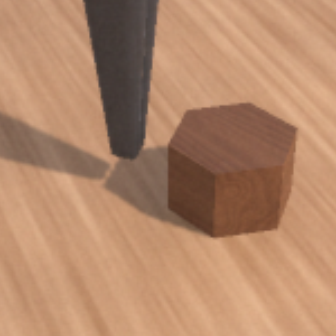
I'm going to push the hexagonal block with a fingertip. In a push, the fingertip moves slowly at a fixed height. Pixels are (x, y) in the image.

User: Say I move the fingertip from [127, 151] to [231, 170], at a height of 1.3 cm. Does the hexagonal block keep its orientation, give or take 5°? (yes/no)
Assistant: yes
